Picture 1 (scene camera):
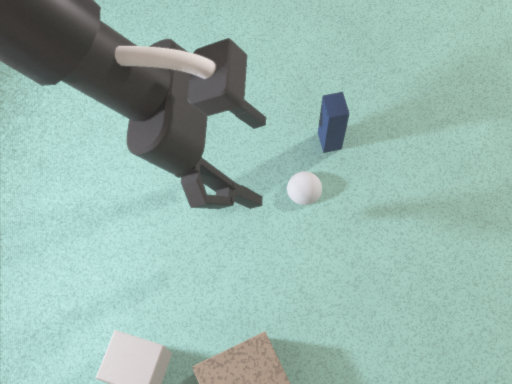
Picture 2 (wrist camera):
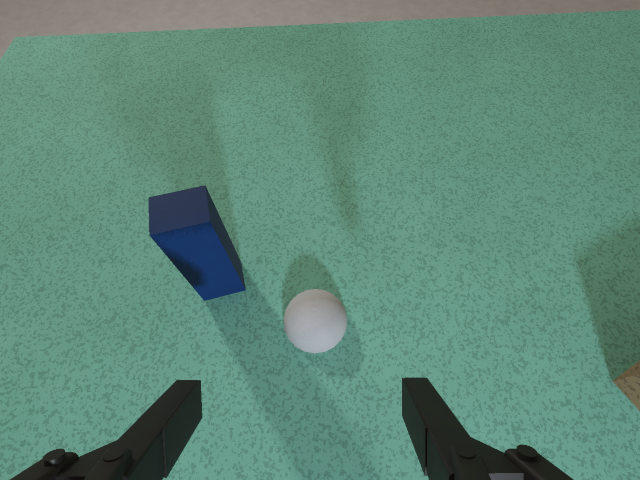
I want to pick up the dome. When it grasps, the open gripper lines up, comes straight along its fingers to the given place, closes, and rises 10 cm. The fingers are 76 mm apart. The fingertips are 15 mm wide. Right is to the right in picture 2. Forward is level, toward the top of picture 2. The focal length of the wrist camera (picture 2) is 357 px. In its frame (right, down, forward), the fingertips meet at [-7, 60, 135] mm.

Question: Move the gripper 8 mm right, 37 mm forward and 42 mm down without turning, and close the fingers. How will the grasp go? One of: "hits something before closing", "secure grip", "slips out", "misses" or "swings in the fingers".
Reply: slips out

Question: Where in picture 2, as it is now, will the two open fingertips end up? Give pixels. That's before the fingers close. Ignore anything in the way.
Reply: [253, 332] and [395, 330]
